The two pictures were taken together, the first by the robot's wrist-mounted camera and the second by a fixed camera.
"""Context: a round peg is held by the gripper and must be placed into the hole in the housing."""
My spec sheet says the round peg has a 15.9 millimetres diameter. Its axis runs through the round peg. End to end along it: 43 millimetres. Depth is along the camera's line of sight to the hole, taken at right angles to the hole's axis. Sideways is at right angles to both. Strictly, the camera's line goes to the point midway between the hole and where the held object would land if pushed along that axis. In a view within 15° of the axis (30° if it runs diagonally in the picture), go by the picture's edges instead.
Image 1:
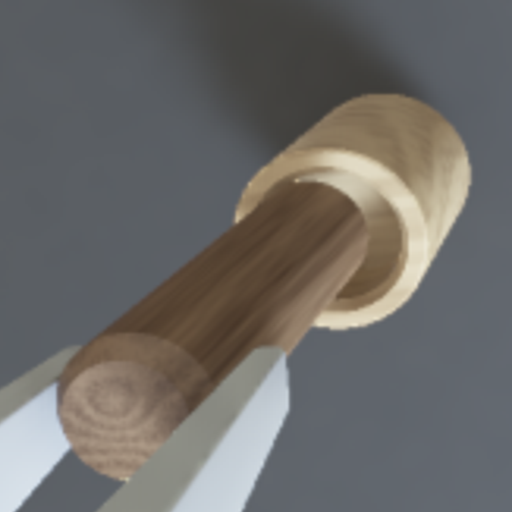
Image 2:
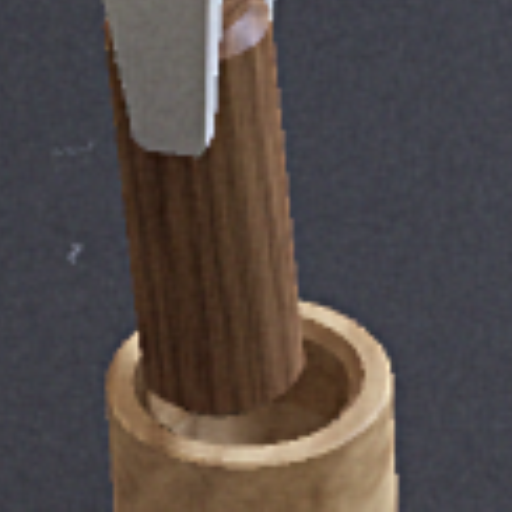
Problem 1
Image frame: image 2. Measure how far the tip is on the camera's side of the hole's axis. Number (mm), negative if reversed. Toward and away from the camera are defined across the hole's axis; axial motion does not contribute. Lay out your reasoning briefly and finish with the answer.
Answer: Image 2: tip at (224, 379), hole at (248, 376)
Image 1: tip at (317, 229), hole at (329, 240)
Let g be the gap along the axis, d the offset away from image 2's camera, and s the offset to the right in image 2
s ≈ -2.4 mm
In image 2 it looks -0.1 mm out along the axis: 0.81 g + 0.59 d = -0.1
In image 1 it looks -0.3 mm out along the axis: 0.56 g - 0.71 d + 0.44 s = -0.3
Solving: g = 0.4 mm, d = -0.7 mm
Answer: 0.7
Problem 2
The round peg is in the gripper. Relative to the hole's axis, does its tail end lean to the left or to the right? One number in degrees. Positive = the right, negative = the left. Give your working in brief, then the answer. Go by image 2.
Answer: Tip at (224, 379)
20 mm back along its center line: (206, 208)
If it were straight, that would be at (214, 208)
The difference has a component of 8.3 px to the left
At about 10.41 px/mm, that's 8.3 / 10.41 = 0.8 mm
Its tail end leans asin(0.8 / 20) = 2° that way, so its tip points to the right
Answer: -2
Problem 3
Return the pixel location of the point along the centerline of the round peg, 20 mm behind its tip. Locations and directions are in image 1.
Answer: (247, 299)
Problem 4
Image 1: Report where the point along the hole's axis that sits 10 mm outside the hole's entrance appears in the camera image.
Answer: (299, 276)
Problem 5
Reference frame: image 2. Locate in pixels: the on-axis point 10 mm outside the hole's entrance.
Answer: (243, 292)
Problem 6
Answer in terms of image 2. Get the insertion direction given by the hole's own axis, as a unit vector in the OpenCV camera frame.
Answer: [0.07, 0.89, 0.44]
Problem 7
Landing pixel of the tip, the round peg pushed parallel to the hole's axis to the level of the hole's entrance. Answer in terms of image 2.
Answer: (224, 382)
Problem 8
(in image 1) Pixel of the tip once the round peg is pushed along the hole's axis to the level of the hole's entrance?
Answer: (318, 227)
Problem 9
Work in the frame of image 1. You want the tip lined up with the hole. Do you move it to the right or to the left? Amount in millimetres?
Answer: 2.4 mm right
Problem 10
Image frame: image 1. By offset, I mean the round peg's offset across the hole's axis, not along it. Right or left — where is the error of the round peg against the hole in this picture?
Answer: Left
